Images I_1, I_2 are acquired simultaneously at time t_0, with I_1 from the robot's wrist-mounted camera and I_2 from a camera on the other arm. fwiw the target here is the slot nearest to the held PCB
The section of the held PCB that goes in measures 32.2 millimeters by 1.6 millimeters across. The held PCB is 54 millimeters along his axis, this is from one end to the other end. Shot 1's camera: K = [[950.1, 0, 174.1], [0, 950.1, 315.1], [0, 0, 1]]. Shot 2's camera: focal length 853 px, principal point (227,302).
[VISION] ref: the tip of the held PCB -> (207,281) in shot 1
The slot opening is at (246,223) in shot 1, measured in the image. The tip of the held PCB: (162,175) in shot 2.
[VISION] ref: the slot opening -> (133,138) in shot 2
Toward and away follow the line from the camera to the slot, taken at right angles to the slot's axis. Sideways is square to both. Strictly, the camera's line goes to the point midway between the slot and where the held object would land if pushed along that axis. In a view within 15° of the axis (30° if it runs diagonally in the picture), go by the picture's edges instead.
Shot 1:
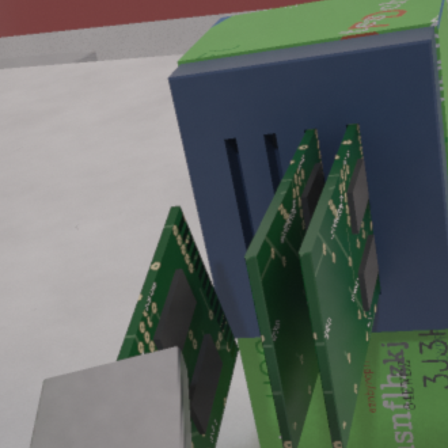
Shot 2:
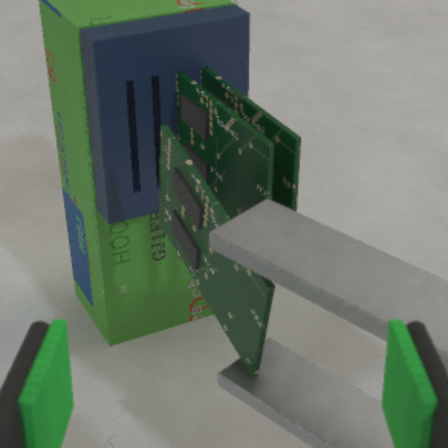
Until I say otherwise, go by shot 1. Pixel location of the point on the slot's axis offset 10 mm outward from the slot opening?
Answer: (234,247)

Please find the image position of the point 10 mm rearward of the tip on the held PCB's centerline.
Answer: (195,324)

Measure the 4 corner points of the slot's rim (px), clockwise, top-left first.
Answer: (223,139), (236,137), (267,300), (256,301)

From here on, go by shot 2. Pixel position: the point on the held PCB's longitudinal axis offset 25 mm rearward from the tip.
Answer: (205,243)

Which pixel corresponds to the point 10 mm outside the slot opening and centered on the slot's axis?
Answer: (148,153)

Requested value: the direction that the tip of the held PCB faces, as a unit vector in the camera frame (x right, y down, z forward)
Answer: [-0.44, -0.72, 0.54]

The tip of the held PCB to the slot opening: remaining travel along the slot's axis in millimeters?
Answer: 22.7 mm

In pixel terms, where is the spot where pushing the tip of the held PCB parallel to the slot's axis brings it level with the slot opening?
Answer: (127,139)

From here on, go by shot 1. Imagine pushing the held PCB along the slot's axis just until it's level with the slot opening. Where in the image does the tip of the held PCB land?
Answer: (238,223)

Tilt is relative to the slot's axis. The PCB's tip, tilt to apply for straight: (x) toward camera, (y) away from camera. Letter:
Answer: y

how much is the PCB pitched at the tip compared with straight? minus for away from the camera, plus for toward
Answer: +12°

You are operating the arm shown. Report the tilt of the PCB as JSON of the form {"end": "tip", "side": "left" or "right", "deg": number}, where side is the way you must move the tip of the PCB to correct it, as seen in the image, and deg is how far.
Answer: {"end": "tip", "side": "right", "deg": 8}

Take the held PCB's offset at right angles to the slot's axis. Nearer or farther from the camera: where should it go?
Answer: nearer

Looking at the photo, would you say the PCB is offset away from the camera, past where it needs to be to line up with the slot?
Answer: Yes

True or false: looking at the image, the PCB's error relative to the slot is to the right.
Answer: False

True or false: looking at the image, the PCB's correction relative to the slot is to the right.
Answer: True

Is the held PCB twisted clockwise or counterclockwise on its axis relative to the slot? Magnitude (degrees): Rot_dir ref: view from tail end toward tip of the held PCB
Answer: 3 degrees counterclockwise

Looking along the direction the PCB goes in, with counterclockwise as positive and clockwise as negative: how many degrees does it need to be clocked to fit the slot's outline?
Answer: -3°
